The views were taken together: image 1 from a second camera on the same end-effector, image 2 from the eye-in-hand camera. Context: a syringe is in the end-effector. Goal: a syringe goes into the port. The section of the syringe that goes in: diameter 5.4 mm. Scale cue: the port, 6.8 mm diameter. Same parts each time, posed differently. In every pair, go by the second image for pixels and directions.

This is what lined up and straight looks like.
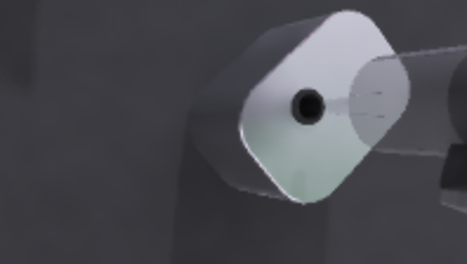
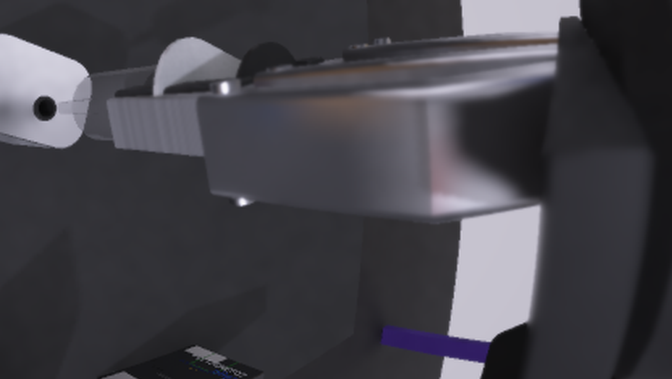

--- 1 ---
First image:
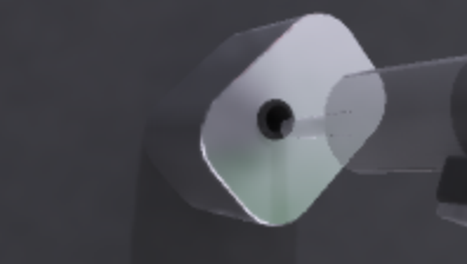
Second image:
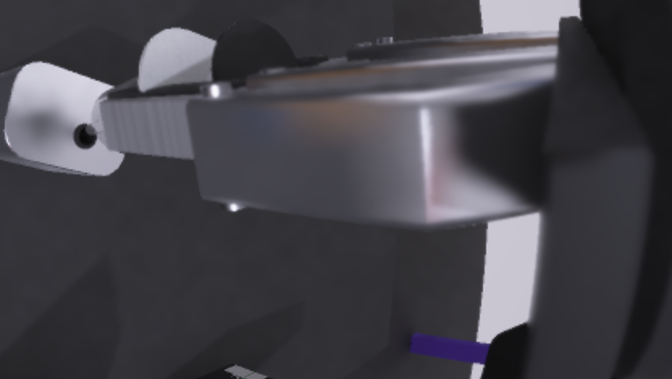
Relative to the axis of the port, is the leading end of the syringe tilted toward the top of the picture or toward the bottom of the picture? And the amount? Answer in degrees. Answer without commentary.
down, 6 deg

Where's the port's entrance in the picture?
[86, 136]

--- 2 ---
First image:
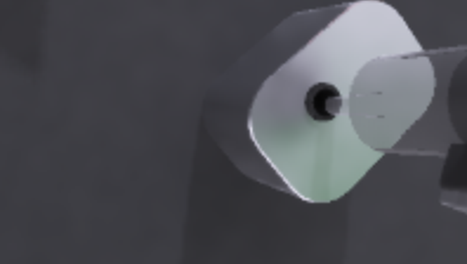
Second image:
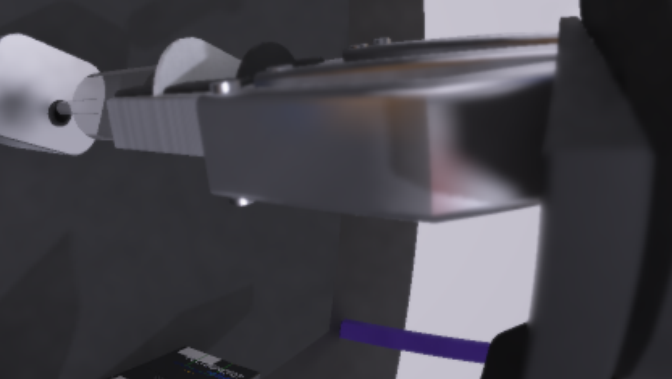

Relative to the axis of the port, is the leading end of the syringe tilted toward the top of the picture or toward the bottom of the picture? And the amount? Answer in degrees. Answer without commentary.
down, 2 deg

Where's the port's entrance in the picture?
[61, 113]

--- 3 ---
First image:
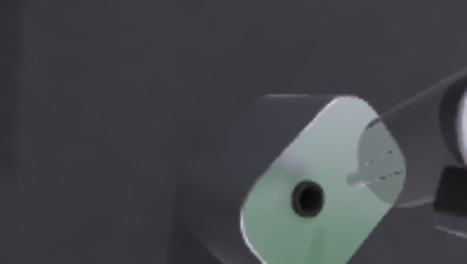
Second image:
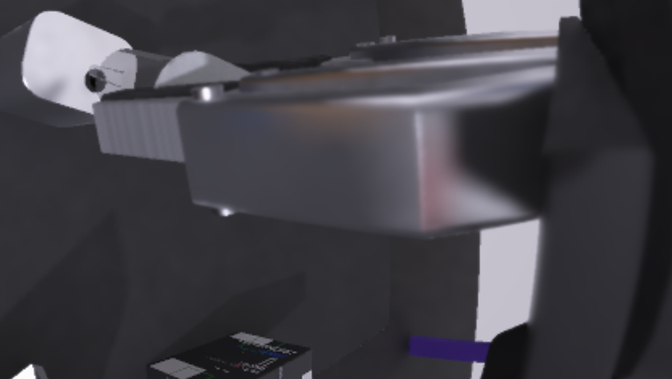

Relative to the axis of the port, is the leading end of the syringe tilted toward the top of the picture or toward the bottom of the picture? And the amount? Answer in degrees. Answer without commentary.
up, 15 deg

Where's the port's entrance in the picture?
[97, 80]
